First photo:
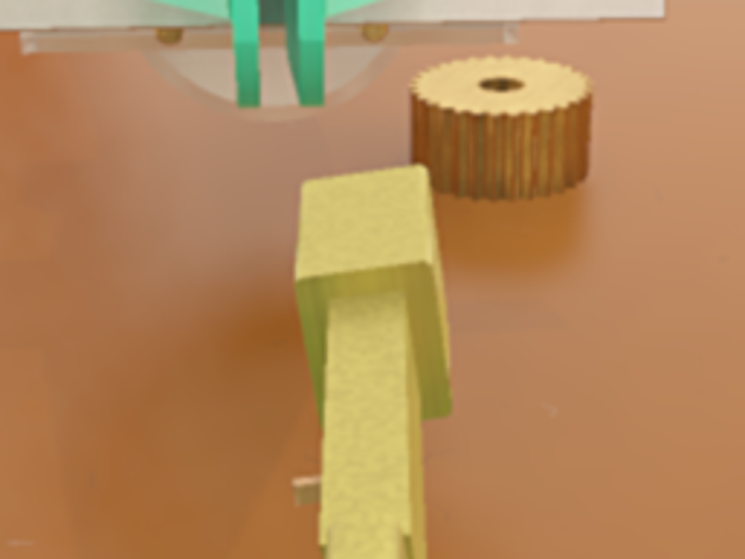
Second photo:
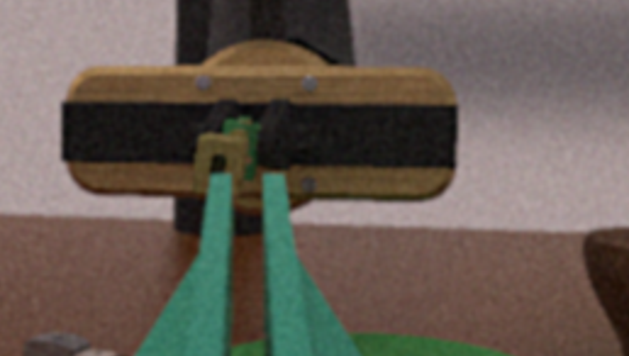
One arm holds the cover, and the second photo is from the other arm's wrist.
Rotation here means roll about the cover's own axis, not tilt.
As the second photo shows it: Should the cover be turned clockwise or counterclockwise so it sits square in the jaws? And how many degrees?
counterclockwise, 7°
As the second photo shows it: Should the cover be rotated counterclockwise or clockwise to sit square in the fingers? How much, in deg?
counterclockwise, 7°
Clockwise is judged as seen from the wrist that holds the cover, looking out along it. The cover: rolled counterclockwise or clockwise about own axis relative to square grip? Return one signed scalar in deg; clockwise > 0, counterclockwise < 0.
-7
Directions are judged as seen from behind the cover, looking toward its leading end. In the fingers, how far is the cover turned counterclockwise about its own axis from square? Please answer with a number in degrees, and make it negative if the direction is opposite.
7
